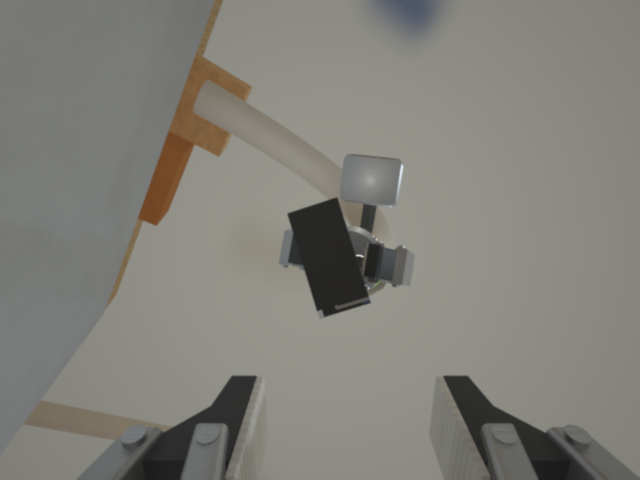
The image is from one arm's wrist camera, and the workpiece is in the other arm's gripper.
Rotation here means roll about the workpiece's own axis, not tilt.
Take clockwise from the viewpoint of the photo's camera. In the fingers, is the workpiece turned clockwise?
no
